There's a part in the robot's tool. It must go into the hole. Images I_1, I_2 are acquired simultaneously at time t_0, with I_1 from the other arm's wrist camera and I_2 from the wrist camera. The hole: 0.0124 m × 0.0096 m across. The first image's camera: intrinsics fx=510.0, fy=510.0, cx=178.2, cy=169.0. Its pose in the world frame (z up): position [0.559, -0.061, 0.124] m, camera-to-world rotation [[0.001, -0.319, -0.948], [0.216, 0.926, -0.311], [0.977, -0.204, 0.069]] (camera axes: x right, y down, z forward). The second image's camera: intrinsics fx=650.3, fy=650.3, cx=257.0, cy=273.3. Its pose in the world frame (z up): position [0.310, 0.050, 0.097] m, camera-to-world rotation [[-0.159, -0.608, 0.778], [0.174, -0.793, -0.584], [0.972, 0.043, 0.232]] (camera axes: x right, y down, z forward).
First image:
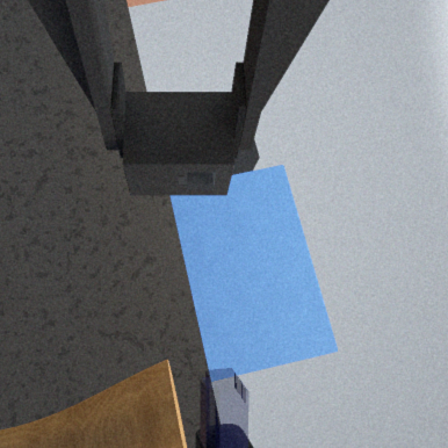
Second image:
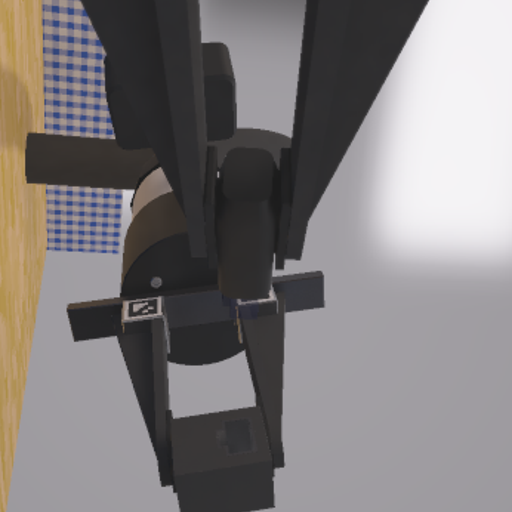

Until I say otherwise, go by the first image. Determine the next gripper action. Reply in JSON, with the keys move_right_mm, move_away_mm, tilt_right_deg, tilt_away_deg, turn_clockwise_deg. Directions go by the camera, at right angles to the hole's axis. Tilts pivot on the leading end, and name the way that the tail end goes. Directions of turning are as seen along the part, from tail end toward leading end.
{"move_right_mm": -4.8, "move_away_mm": -0.7, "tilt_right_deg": 1, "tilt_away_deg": -27, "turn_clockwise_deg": -12}
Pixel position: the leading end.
(226, 379)
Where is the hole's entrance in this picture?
(201, 181)
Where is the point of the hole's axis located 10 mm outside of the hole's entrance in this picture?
(201, 217)
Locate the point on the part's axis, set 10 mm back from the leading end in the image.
(226, 422)
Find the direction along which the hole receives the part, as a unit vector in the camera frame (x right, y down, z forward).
[0.00, -0.92, 0.40]
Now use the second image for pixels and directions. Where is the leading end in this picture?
(245, 298)
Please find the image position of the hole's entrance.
(239, 435)
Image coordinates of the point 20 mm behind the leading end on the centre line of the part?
(246, 257)
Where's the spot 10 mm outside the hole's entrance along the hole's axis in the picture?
(236, 411)
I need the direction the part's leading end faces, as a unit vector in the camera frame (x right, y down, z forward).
[-0.03, 0.50, 0.87]
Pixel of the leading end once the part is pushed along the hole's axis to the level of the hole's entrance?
(255, 434)
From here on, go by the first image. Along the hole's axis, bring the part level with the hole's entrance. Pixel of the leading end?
(219, 181)
